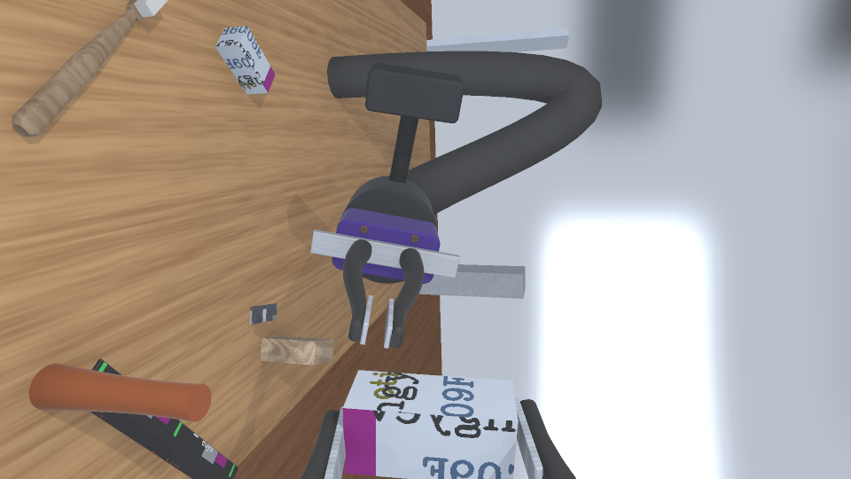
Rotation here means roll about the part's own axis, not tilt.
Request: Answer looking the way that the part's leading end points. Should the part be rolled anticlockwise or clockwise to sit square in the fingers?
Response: Anticlockwise
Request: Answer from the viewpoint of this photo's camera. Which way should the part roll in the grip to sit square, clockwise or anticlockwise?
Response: Anticlockwise
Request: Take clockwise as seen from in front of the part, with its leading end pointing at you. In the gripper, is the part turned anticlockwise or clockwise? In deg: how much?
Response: 4 deg anticlockwise
